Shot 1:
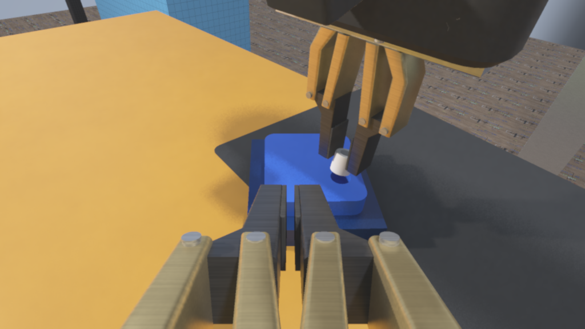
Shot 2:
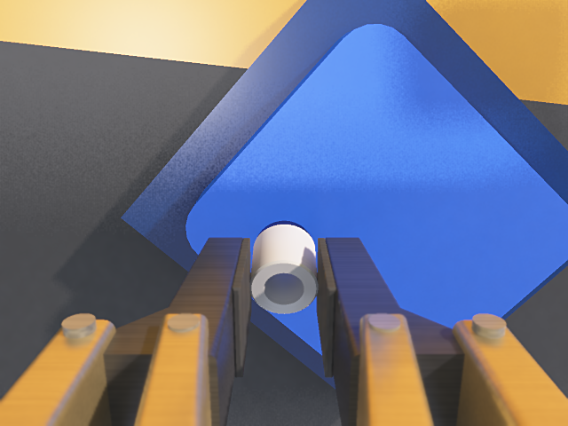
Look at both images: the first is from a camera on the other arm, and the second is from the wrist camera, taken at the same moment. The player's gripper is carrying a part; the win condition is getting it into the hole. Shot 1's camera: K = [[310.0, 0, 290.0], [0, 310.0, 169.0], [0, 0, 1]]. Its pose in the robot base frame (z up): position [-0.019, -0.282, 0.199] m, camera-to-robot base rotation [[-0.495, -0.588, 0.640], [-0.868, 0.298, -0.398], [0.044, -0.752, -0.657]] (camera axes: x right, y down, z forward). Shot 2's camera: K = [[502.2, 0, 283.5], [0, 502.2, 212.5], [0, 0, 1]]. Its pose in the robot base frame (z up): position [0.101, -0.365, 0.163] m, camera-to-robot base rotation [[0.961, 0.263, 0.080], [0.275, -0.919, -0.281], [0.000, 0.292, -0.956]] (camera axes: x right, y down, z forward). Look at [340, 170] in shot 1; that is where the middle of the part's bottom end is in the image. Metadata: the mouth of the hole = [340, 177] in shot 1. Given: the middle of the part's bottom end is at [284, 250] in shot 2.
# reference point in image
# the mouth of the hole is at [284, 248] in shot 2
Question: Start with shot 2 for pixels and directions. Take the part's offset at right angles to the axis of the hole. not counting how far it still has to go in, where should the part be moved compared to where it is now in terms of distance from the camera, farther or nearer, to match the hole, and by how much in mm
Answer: farther, 2.8 mm
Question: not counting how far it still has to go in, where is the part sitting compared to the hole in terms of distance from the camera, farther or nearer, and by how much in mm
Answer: nearer, 2.8 mm
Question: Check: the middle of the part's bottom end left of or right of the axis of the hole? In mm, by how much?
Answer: 0.0 mm
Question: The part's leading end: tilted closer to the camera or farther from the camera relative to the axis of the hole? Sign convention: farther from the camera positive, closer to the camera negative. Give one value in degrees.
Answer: -14
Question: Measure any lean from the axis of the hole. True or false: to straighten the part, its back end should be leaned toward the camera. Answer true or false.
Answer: true
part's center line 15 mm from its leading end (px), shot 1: [346, 153]
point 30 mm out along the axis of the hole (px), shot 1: [346, 146]
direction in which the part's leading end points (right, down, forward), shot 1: [-0.21, 0.83, 0.51]
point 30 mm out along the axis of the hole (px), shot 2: [284, 298]
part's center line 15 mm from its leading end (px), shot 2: [283, 288]
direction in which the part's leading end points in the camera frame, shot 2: [0.01, -0.51, 0.86]
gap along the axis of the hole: 8.8 mm
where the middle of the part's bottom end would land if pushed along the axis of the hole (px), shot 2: [284, 238]
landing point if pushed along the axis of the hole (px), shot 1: [338, 178]
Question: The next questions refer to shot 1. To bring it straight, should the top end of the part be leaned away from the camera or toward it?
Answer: Lean it 12 degrees toward the camera.
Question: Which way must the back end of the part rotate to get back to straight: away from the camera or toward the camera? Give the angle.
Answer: Toward the camera, 12°
